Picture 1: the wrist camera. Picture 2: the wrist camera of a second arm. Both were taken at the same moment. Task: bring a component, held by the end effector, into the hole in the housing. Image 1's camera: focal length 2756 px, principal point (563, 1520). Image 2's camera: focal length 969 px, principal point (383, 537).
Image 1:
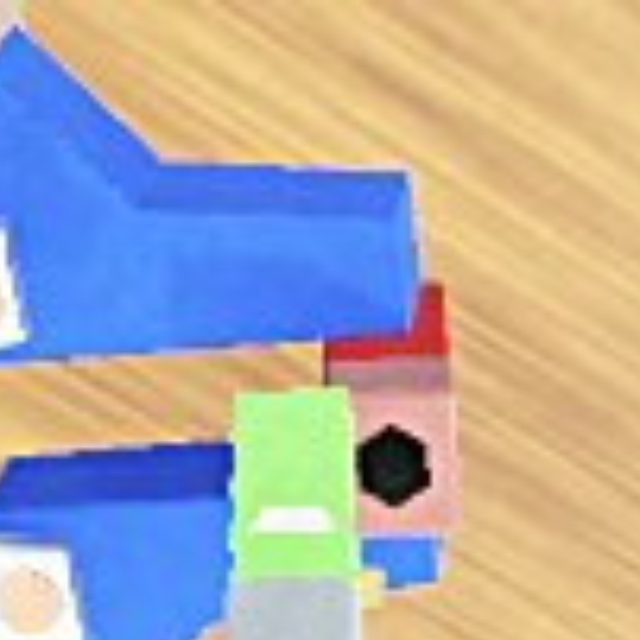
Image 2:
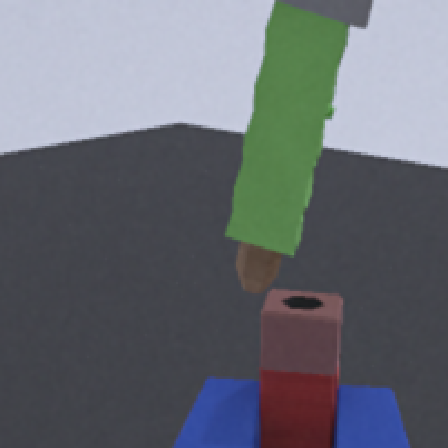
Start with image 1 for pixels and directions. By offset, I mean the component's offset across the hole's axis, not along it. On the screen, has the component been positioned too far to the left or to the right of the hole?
It has been positioned too far to the left.
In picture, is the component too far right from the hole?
No
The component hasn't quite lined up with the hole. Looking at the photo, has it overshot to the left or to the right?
It has overshot to the left.
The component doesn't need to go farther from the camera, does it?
Yes, it does.
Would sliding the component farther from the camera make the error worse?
No
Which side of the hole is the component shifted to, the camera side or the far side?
The camera side, 4.7 mm.
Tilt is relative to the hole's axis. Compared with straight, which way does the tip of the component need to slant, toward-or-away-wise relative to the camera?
Away from the camera
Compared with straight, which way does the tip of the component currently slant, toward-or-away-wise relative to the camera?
Toward the camera
